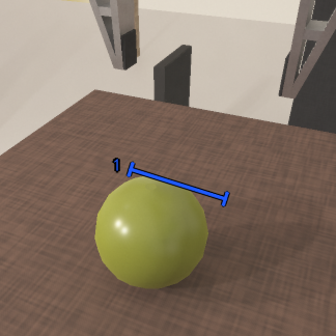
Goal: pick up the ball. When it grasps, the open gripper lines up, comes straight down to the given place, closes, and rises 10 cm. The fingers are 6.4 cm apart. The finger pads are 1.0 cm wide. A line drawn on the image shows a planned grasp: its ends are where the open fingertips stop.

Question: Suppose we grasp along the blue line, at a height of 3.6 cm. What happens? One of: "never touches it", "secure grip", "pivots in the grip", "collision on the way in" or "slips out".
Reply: never touches it
